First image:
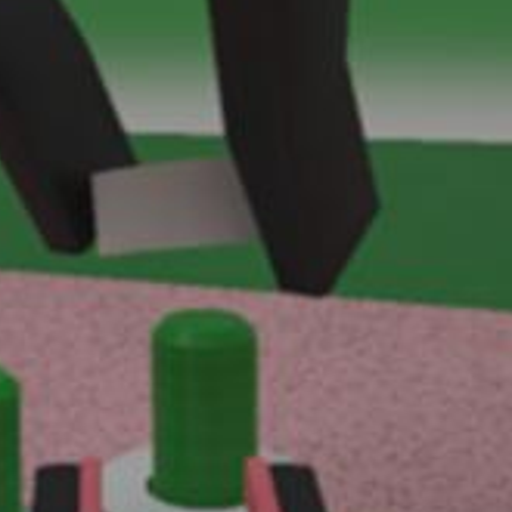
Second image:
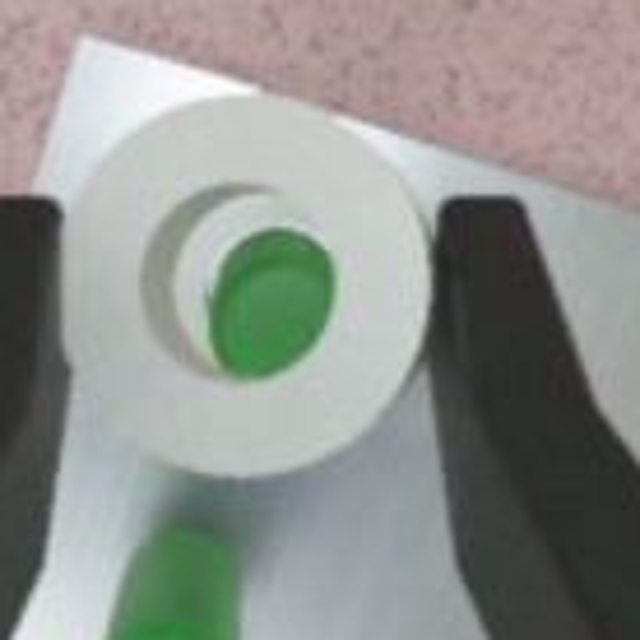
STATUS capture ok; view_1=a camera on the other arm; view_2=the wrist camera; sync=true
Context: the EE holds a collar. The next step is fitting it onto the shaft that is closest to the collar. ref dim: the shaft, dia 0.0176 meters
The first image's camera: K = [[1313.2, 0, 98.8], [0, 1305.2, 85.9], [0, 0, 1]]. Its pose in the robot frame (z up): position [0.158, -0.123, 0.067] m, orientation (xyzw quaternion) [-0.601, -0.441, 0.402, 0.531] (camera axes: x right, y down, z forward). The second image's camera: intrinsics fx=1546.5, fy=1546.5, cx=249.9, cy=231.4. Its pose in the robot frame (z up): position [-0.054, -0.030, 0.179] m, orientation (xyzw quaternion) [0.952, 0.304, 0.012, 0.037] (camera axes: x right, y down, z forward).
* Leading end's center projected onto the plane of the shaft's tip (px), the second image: (263, 275)
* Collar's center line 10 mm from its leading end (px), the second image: (243, 283)

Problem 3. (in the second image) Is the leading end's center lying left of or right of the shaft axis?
Left

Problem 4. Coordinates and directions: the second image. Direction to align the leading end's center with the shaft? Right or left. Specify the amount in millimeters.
Right, 2.4 mm
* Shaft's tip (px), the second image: (284, 328)

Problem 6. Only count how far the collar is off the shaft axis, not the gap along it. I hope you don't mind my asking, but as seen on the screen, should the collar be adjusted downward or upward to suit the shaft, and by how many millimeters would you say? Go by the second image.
Downward, 6.1 mm

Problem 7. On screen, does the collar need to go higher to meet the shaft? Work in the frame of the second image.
No
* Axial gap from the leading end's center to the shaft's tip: 11.0 mm
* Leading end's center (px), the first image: (211, 244)
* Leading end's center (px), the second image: (264, 286)

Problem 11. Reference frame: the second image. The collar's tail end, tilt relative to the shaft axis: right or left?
Left

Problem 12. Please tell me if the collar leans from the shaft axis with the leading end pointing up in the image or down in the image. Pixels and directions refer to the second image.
Down

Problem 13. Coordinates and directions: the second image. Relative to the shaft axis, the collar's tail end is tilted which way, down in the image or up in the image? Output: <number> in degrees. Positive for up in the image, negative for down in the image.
7.7
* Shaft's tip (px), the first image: (204, 319)
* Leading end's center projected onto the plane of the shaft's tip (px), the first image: (212, 308)

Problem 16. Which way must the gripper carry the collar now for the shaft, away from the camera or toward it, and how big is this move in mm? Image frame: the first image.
Toward the camera, 6.4 mm.

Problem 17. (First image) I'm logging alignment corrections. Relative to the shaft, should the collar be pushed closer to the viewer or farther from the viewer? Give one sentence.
It should be pushed closer to the viewer.
